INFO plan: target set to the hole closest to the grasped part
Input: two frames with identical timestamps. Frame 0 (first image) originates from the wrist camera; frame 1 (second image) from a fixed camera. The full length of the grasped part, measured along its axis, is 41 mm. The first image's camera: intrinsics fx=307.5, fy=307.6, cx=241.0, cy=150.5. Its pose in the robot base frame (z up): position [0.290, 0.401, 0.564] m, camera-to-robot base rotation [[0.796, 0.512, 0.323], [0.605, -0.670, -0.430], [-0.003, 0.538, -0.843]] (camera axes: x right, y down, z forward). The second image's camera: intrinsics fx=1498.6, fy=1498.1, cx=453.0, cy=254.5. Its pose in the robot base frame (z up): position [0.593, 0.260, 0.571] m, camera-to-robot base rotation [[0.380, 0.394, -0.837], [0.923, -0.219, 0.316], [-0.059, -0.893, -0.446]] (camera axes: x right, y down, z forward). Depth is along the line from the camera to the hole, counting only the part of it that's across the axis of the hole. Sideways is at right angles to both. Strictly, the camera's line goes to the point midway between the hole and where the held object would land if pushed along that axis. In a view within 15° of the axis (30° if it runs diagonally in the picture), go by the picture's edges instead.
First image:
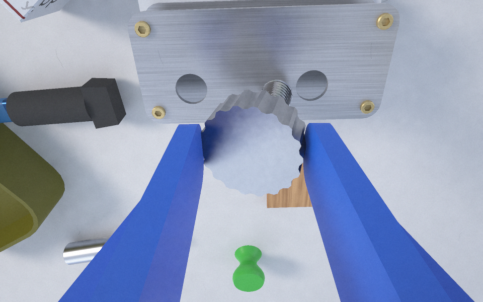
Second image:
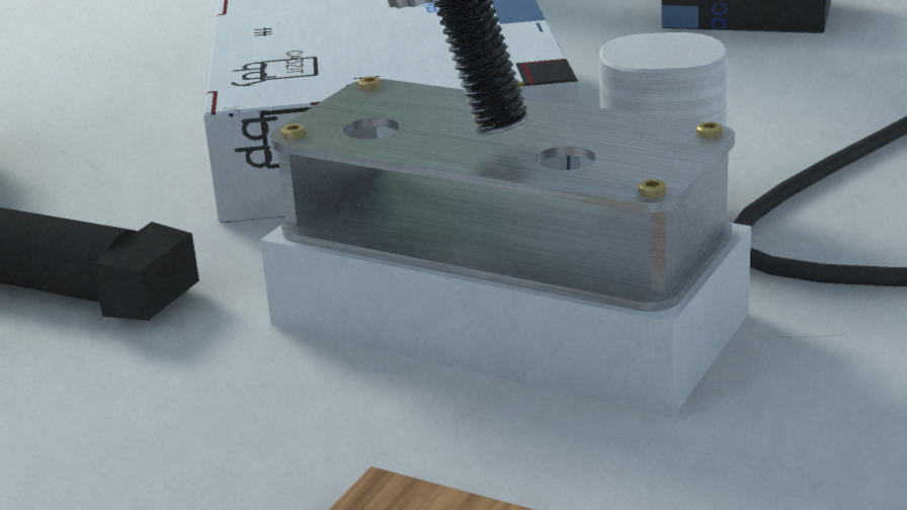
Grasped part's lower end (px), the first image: (277, 94)
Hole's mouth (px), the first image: (311, 85)
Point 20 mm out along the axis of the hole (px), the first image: (323, 107)
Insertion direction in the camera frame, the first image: [0.00, -0.54, 0.84]
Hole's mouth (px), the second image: (565, 157)
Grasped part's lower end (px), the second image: (502, 124)
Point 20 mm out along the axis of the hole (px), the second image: (563, 65)
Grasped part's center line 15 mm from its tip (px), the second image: (480, 56)
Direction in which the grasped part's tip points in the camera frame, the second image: [0.31, 0.90, 0.32]
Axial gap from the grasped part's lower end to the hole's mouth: 5.6 mm
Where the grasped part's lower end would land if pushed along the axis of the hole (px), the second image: (504, 149)
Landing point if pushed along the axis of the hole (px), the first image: (276, 88)
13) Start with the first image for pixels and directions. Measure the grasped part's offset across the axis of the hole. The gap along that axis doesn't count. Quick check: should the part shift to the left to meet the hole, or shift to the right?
It should shift to the right.
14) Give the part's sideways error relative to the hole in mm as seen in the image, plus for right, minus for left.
-13.0 mm
